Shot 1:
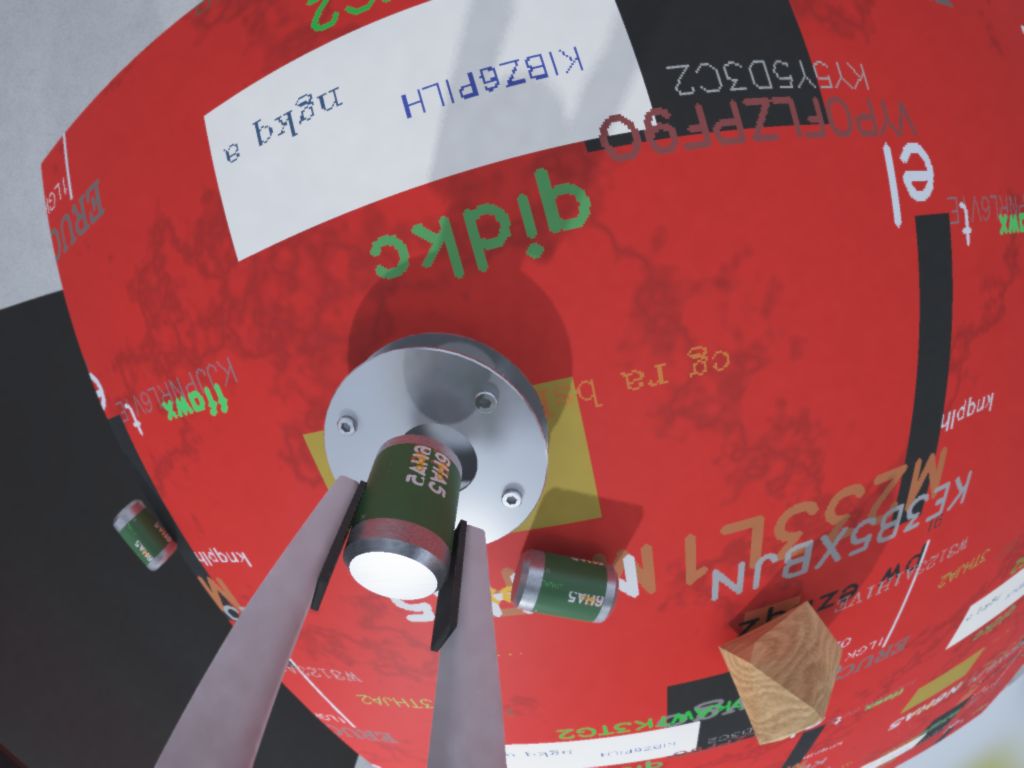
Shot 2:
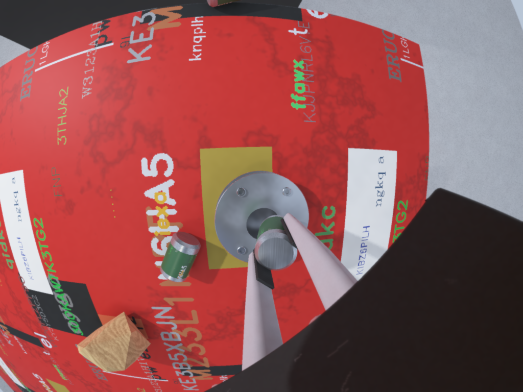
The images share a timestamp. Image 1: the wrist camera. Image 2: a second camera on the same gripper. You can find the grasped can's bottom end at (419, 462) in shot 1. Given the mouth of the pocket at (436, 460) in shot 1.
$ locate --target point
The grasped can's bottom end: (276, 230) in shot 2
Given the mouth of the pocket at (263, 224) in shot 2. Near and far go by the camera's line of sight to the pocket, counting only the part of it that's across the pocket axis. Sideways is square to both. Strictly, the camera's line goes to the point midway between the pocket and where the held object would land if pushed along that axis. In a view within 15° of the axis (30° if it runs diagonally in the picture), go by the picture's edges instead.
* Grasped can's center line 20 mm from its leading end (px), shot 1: (405, 524)
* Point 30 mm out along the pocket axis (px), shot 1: (406, 526)
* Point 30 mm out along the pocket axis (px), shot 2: (272, 240)
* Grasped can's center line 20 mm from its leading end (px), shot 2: (276, 242)
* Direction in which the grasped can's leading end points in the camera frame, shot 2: [0.09, -0.20, 0.98]
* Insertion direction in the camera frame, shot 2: [-0.14, -0.19, 0.97]
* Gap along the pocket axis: 12.1 mm
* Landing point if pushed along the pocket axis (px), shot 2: (272, 224)
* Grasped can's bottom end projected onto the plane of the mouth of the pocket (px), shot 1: (431, 440)
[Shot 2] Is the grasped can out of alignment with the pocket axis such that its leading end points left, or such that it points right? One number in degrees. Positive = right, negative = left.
+12
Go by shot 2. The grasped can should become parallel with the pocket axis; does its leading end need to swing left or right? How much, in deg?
12 degrees left
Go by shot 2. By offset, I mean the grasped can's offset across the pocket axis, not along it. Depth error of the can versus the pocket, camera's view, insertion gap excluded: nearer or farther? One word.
farther
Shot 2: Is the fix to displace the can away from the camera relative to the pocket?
No
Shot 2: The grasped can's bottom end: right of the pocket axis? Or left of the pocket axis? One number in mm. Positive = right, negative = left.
+5.4
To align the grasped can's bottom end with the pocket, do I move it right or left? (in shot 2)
Left
